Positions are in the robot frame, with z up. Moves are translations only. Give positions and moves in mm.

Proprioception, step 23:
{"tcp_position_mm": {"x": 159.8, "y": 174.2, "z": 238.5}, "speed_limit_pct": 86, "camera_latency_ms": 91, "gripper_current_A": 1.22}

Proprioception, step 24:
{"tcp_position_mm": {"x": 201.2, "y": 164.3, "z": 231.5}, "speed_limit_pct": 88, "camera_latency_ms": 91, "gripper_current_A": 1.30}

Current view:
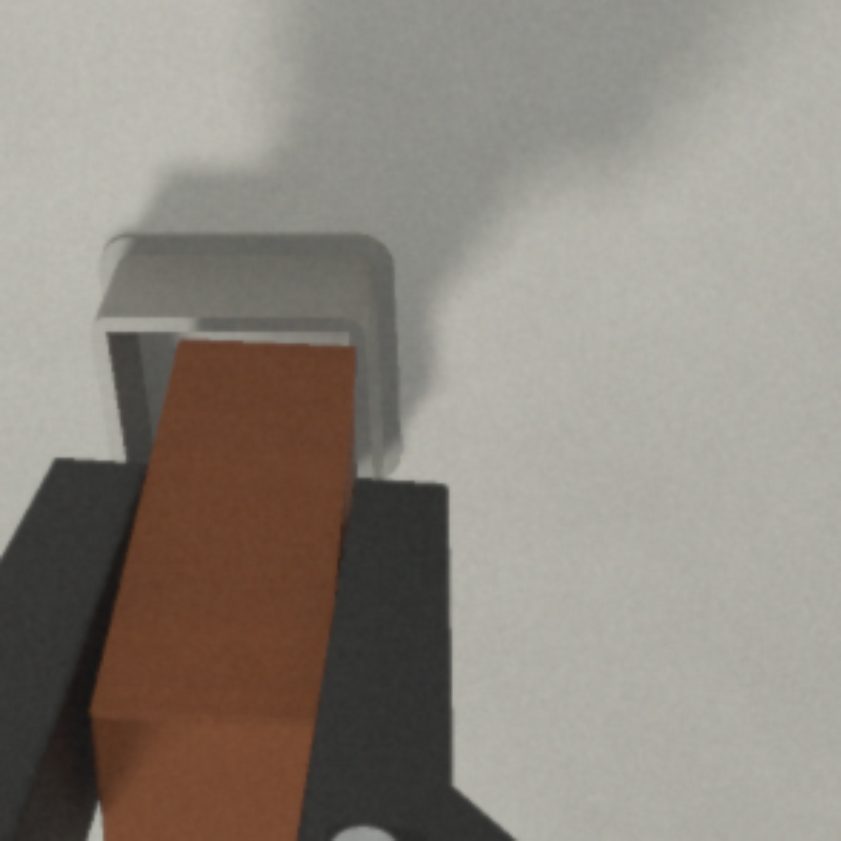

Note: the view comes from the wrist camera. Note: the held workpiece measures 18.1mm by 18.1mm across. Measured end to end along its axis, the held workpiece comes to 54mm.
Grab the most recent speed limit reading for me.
88%
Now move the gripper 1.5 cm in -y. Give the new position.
{"x": 201.2, "y": 149.3, "z": 231.5}
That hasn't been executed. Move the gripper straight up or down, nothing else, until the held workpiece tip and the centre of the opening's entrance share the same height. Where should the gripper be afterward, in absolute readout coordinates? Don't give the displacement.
{"x": 201.2, "y": 164.3, "z": 229.3}
